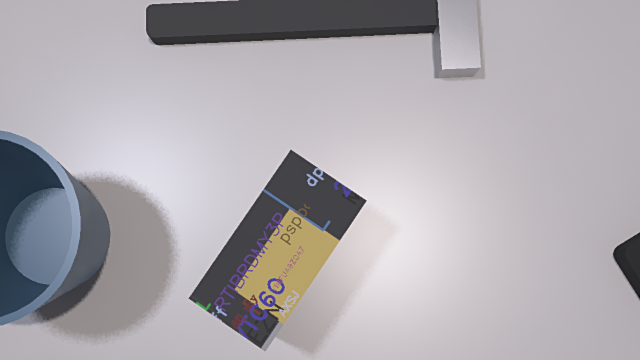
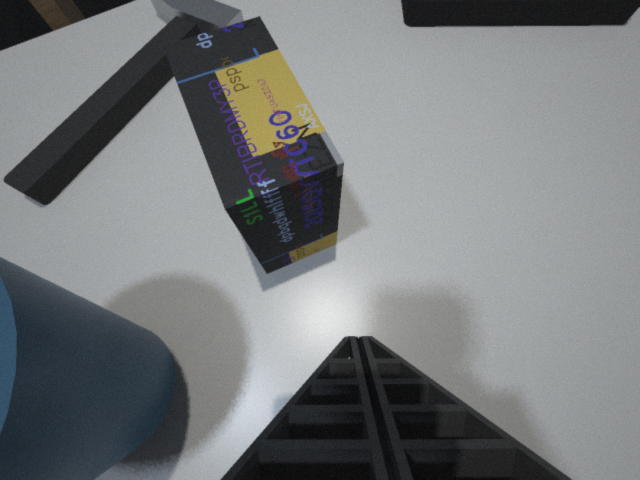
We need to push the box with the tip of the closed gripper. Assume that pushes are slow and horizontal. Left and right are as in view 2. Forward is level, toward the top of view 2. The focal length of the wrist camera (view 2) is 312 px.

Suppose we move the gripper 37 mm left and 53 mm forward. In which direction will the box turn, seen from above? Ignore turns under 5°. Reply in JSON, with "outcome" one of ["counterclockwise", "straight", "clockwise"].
{"outcome": "clockwise"}

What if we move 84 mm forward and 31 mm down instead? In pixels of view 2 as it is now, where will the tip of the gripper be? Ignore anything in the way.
[344, 168]

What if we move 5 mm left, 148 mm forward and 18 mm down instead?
[332, 53]

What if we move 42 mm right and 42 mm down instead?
[446, 350]

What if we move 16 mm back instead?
[360, 406]

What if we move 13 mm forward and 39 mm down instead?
[347, 319]

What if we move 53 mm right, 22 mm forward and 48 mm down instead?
[459, 300]

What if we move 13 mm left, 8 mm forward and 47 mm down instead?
[317, 333]

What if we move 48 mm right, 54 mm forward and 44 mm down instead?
[441, 235]
